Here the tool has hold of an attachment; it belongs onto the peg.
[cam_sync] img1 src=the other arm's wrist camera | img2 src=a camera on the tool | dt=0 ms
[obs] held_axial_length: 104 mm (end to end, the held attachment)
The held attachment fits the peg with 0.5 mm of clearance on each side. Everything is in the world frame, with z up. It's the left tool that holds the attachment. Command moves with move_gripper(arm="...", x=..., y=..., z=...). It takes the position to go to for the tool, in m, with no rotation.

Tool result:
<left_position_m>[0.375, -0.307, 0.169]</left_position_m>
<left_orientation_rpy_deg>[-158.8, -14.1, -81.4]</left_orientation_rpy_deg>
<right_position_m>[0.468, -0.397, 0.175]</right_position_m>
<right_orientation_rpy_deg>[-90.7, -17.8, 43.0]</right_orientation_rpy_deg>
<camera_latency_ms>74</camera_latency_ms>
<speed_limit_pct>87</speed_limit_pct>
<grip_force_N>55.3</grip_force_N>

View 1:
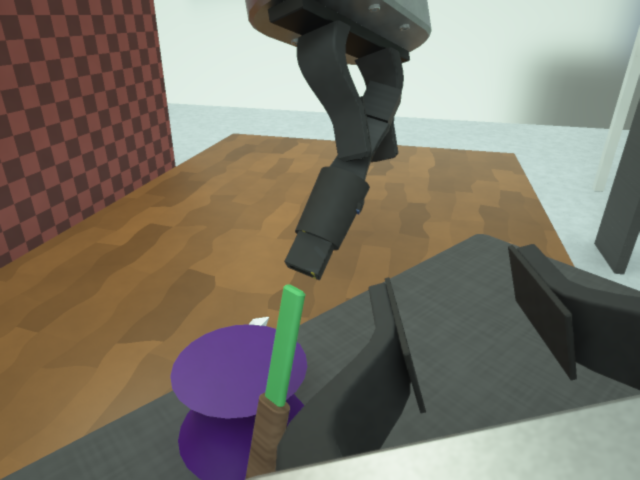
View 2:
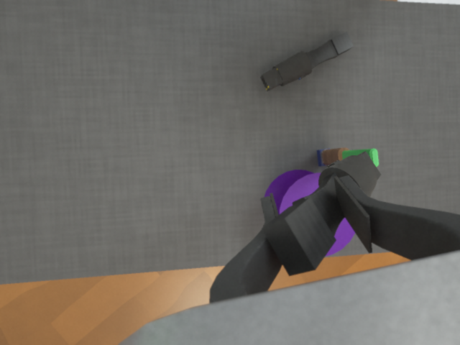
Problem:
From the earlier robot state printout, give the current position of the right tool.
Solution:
[0.468, -0.397, 0.175]
